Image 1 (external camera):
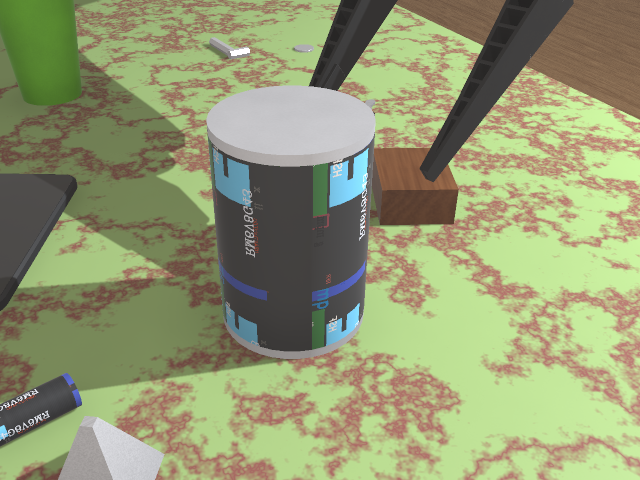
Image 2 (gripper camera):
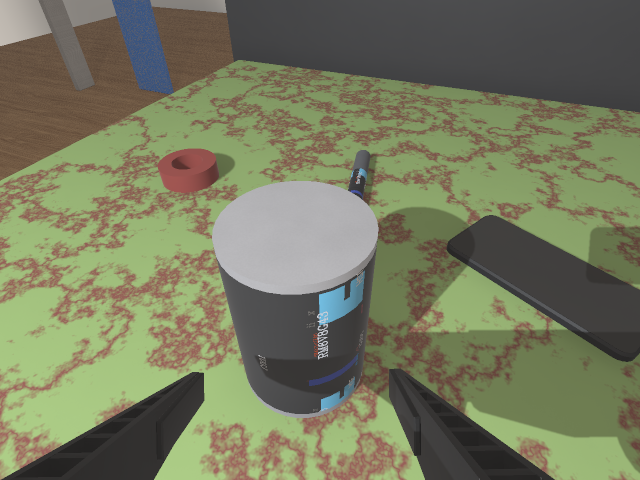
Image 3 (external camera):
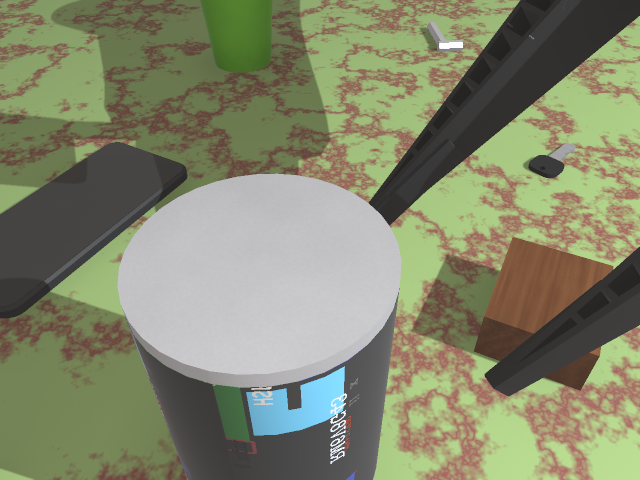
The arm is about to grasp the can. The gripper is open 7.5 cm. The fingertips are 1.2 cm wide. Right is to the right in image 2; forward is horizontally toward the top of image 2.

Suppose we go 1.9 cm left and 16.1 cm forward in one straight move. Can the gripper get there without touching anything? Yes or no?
No
